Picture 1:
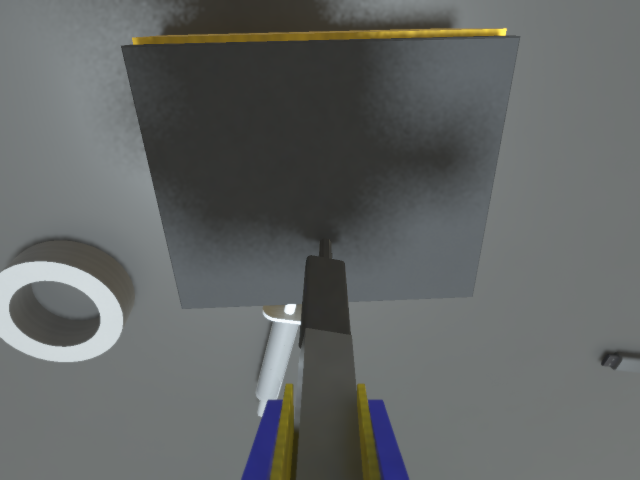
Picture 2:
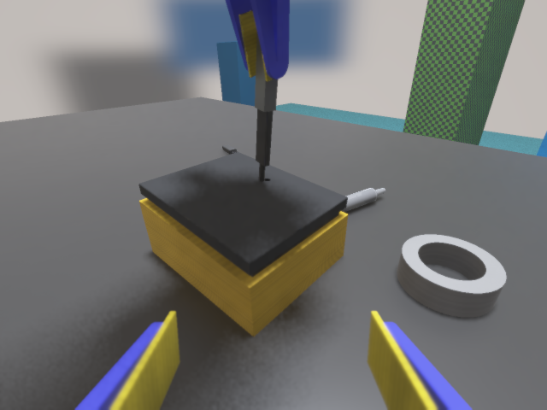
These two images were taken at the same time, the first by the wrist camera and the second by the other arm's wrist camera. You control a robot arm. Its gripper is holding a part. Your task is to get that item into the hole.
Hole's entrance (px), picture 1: x=325, y=255
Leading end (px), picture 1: x=325, y=243
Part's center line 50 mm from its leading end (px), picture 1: x=325, y=374
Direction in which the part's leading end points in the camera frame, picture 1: [0.00, -0.46, 0.89]
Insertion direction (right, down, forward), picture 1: [-0.04, -0.46, 0.89]
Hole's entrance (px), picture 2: x=267, y=179
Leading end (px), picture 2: x=261, y=180
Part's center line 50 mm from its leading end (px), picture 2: x=265, y=94
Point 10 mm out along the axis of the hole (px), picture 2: x=267, y=164
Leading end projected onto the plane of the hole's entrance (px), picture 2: x=261, y=182
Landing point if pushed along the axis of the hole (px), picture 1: x=325, y=241

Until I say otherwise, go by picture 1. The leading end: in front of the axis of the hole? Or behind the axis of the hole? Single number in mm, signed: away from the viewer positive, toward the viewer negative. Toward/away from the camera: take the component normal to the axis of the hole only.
-5.0

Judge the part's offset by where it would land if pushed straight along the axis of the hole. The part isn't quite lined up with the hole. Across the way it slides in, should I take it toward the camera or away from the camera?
away

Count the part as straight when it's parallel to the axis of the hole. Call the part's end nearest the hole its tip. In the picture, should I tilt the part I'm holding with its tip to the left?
Yes
